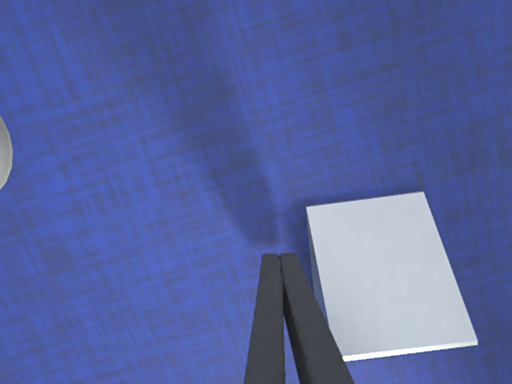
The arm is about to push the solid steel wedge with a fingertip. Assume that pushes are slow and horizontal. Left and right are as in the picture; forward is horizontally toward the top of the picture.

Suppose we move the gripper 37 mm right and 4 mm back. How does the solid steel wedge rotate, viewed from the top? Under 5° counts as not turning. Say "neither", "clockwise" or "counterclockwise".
neither
